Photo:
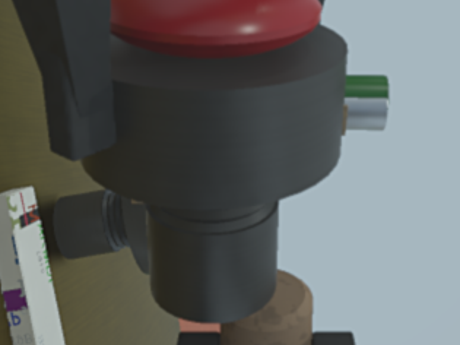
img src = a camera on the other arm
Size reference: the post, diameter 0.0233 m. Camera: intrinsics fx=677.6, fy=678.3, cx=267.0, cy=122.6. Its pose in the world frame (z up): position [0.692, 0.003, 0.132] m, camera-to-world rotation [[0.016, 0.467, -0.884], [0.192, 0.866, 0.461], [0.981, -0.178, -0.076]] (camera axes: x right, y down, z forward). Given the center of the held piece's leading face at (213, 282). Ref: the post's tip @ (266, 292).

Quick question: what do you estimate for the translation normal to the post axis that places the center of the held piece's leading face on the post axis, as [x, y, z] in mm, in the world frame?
[3.0, 2.3, 12.7]
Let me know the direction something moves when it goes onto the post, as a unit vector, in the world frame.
[0.05, 0.98, -0.19]
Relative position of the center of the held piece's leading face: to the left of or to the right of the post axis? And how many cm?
1.3 cm left
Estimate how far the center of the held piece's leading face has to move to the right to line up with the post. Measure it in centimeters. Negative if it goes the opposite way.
1.3
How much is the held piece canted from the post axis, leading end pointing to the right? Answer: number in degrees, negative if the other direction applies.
-1
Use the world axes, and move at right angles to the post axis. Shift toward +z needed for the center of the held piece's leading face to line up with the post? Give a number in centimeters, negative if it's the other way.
1.3
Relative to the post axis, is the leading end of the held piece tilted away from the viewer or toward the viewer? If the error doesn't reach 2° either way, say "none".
none
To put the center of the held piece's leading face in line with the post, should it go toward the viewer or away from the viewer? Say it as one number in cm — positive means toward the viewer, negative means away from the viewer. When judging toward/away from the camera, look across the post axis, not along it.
0.3
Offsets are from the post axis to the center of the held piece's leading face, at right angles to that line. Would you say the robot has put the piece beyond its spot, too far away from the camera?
Yes
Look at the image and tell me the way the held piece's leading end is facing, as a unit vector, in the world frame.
[0.07, 0.97, -0.21]
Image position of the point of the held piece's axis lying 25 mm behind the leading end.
(212, 194)
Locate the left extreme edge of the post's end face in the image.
(226, 293)
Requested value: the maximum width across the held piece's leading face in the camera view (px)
126
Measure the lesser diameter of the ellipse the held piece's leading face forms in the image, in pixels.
77
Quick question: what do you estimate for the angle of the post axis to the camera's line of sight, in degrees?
51
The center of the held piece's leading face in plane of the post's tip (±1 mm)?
yes
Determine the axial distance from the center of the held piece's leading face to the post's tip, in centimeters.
0.1
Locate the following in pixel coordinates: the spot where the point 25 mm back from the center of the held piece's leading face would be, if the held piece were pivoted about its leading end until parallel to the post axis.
(210, 195)
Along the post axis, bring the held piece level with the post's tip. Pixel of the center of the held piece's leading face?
(214, 284)
